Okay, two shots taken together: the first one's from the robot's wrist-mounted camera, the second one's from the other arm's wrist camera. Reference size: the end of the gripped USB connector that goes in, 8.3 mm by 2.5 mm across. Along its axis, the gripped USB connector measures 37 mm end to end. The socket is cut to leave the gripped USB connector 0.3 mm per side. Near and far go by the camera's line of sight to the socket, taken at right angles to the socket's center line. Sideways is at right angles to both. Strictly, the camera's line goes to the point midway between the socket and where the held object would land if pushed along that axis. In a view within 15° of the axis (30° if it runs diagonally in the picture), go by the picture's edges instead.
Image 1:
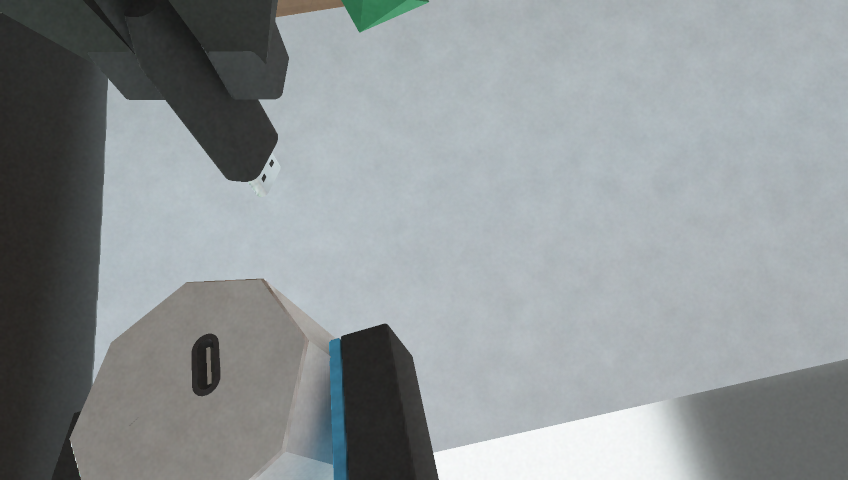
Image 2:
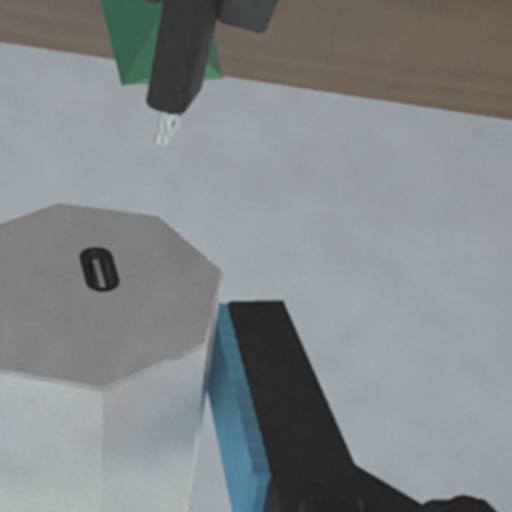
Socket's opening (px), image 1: (205, 363)
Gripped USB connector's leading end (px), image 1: (269, 181)
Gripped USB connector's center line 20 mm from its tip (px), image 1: (216, 101)
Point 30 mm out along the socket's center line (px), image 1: (34, 285)
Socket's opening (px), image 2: (99, 268)
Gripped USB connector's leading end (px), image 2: (166, 134)
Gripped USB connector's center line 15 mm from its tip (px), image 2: (182, 51)
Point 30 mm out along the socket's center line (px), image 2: (102, 81)
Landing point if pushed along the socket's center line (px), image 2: (165, 148)
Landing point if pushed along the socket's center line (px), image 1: (276, 189)

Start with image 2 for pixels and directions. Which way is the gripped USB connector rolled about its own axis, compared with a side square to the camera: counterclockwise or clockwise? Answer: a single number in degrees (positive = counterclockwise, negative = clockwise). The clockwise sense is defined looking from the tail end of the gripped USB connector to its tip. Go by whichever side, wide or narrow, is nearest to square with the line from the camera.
-13

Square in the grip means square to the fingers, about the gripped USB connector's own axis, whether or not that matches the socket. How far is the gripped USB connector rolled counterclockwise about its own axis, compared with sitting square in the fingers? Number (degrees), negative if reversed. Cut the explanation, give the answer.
-12

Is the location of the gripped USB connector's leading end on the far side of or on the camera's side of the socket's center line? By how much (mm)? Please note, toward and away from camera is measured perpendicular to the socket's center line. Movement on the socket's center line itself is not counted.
34.4 mm to the far side

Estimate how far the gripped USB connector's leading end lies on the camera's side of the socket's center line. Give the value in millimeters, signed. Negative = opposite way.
-34.4

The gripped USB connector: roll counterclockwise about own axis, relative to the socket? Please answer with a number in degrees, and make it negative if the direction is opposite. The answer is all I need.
-31

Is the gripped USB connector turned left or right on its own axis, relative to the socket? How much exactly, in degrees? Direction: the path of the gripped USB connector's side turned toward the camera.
31° left

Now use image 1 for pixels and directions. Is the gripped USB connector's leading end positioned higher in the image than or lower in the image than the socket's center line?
Higher

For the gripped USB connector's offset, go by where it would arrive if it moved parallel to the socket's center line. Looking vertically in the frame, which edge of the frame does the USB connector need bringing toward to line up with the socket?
The bottom edge
